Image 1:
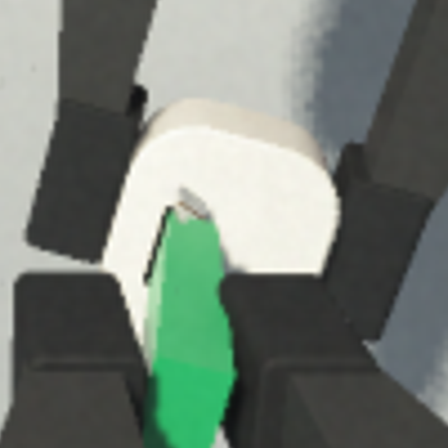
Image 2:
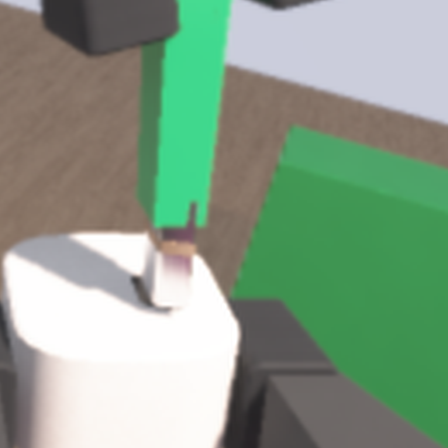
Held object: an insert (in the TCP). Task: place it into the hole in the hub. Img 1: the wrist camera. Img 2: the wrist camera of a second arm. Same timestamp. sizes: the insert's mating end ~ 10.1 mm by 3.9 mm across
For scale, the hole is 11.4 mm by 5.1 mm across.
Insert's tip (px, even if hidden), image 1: (184, 223)
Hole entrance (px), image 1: (173, 250)
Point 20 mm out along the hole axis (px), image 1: (169, 308)
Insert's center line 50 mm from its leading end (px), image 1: (177, 418)
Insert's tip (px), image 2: (163, 293)
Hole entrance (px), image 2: (155, 289)
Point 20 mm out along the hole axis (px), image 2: (172, 135)
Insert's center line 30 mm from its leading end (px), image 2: (182, 42)
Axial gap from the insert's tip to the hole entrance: 2 mm
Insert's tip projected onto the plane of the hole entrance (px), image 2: (161, 306)
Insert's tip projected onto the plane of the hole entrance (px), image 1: (184, 218)

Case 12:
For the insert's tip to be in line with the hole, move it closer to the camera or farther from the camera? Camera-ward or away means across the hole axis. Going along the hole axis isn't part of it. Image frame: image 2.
Farther

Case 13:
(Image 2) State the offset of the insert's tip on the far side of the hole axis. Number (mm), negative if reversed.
-4

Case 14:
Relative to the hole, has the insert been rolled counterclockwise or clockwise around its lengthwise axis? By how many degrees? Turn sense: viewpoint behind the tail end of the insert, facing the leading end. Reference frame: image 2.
Counterclockwise, 2.0°

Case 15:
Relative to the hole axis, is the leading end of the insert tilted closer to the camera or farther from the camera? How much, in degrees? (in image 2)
Closer, 2.5°

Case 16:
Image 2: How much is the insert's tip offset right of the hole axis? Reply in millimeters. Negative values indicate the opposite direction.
1
